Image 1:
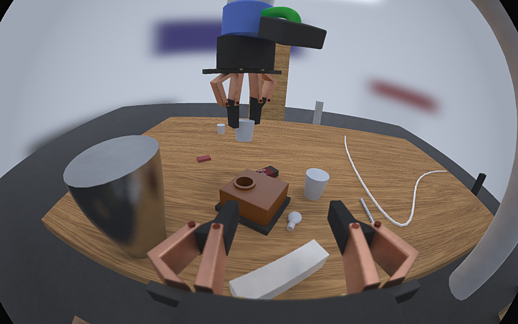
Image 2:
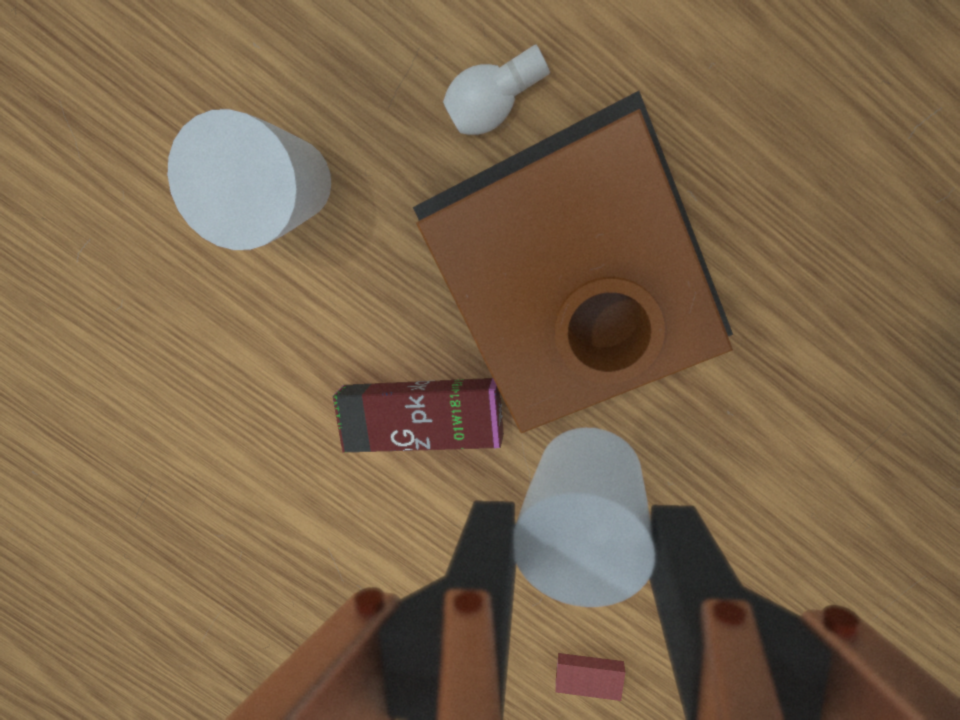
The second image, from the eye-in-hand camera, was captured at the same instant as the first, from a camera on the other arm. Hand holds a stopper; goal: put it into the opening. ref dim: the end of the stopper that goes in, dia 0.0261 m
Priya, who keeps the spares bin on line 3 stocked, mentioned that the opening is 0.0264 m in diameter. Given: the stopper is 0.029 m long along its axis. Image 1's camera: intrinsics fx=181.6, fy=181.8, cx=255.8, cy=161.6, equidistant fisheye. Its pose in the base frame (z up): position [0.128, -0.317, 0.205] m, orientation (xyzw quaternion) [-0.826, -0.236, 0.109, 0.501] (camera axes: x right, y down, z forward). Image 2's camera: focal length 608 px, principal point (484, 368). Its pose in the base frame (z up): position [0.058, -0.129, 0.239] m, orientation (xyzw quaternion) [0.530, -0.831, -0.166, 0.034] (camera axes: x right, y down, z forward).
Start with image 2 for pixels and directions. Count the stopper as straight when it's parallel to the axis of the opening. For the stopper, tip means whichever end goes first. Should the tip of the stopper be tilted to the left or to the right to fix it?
The tip should be tilted to the left.
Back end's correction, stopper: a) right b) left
a
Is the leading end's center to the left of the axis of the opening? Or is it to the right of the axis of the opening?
Left
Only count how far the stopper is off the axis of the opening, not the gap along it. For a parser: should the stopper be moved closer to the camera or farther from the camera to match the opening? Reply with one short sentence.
It should be moved closer to the camera.
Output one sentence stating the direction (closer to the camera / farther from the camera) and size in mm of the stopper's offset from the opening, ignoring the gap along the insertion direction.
The stopper is 16.2 mm farther from the camera.
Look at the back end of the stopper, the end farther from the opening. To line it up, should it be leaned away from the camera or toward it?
Toward it
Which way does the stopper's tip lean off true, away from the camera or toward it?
Toward
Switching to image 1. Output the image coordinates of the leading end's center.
(243, 139)
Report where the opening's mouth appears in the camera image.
(244, 181)
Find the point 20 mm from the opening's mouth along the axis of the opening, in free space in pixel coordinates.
(244, 170)
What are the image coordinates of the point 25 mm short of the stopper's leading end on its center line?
(244, 123)
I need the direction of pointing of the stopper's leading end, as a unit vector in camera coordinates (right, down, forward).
[-0.08, 0.93, 0.35]
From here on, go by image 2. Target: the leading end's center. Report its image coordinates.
(589, 471)
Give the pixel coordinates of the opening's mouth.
(609, 332)
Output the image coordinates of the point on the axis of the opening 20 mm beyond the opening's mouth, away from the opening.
(614, 350)
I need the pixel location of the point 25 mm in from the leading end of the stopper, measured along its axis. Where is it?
(582, 539)
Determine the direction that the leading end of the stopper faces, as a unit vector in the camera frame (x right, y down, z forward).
[0.21, -0.40, 0.89]
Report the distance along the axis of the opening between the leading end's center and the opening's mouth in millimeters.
60.3 mm
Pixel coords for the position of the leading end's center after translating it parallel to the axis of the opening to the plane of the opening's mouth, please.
(581, 385)
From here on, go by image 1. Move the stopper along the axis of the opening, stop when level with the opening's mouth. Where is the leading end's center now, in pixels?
(242, 174)
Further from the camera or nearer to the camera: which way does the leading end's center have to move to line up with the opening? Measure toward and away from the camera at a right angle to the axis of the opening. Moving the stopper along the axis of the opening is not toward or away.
Nearer
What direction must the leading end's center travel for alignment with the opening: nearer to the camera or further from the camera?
Nearer
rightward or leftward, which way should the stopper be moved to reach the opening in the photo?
rightward
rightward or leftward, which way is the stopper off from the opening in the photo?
leftward
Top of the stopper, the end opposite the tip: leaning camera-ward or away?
Away
